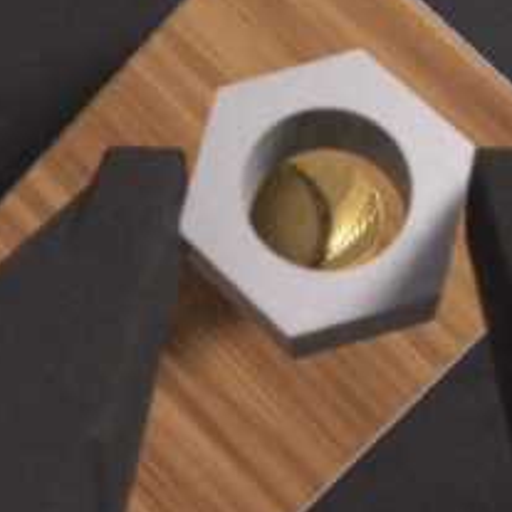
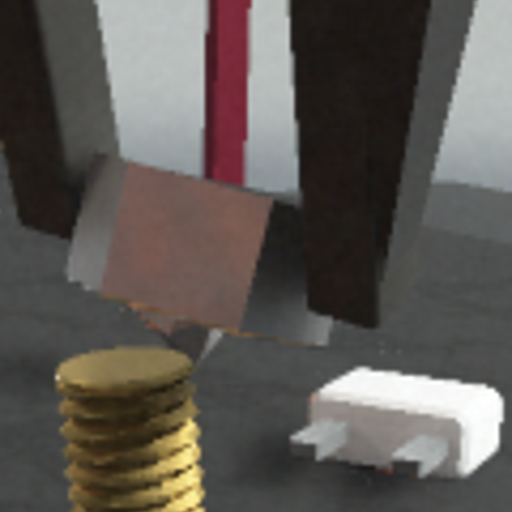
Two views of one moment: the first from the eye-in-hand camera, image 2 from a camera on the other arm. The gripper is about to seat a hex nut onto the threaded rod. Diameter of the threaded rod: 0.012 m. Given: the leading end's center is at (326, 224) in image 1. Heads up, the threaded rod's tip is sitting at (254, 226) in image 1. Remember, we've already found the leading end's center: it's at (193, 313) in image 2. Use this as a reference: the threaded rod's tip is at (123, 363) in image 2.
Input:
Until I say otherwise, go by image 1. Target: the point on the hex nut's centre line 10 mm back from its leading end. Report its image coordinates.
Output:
(326, 188)

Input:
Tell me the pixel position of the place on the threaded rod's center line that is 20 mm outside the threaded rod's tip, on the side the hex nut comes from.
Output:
(183, 234)

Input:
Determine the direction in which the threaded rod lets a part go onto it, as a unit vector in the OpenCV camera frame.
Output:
[0.29, 0.06, 0.96]

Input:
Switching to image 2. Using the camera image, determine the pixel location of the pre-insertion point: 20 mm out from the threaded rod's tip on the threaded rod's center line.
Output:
(100, 116)

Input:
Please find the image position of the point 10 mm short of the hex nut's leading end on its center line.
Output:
(223, 189)

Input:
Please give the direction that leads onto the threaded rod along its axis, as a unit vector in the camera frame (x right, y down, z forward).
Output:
[0.05, 0.91, 0.42]

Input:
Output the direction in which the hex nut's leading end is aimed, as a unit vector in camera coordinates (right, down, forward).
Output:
[-0.26, 0.93, 0.25]

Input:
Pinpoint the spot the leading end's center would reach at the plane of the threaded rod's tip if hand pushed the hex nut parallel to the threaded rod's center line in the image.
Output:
(198, 369)

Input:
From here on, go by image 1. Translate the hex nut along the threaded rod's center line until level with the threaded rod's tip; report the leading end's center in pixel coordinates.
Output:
(337, 222)

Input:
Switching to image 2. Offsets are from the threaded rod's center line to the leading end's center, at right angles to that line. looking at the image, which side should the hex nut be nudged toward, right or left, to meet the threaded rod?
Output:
left

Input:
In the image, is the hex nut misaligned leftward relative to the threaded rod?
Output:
No

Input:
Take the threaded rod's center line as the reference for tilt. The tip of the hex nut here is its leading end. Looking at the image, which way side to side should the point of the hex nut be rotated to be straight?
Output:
Right

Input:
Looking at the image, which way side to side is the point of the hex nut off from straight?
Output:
Left

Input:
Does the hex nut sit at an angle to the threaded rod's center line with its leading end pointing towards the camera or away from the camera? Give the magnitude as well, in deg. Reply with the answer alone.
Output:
8° towards

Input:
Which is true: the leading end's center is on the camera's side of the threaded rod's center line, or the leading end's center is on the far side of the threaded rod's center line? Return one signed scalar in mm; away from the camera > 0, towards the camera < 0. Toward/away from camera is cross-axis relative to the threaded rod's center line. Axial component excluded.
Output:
-4

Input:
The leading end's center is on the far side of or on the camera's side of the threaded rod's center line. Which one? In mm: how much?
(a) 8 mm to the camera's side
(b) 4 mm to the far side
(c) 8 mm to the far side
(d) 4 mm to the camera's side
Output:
d

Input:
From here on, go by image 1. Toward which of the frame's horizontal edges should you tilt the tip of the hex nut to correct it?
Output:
Toward the top edge

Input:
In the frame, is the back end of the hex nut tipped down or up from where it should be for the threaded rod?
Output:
up
